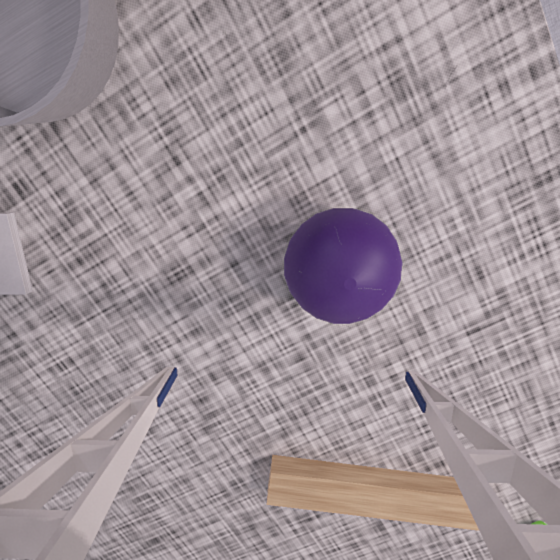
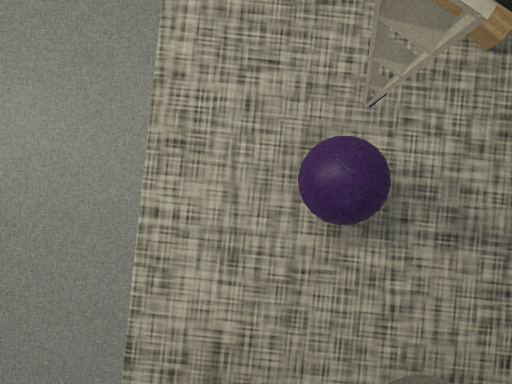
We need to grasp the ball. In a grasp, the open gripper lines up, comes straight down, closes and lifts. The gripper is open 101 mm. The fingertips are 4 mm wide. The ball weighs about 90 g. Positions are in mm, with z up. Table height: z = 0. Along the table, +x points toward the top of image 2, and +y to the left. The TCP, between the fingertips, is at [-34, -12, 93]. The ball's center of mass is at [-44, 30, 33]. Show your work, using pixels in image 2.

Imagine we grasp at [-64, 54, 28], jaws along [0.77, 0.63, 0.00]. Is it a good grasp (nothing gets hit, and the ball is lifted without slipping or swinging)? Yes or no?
Open fingertips: [267, 155] and [352, 259]
Their height above the table: 28 mm
Way in: clear.
The fingers overlap it by 20 mm from their tips.
They meet a corner or a slope.
That's too steep for friction to hold.
Answer: No
